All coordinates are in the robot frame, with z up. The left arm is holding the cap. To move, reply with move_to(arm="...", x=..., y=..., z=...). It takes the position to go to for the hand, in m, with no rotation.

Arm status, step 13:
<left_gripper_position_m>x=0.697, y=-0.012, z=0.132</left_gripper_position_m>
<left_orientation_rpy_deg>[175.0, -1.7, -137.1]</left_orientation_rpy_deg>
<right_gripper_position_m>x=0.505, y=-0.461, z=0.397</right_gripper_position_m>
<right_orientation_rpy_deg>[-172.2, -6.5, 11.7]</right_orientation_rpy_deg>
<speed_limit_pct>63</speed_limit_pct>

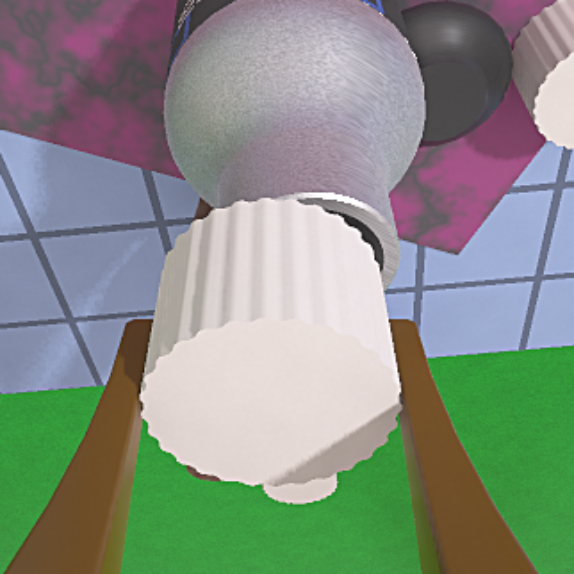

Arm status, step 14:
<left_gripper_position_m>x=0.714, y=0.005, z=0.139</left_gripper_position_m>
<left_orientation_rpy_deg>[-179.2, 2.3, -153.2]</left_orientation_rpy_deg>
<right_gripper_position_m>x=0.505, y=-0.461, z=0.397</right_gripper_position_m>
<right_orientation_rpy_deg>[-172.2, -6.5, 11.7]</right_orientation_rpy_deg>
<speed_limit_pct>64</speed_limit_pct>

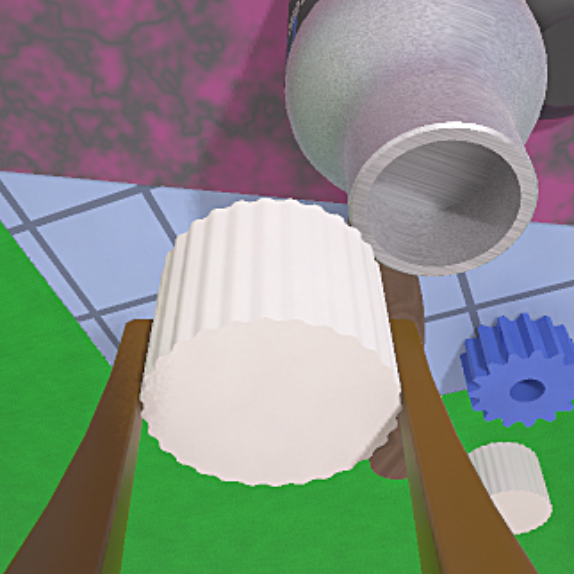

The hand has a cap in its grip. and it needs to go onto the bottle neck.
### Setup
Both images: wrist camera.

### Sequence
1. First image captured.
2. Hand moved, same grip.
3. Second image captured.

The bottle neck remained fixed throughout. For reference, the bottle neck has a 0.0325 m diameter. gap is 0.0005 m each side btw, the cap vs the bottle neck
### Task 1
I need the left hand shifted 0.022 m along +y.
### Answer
move_to(arm="left", x=0.714, y=0.027, z=0.139)
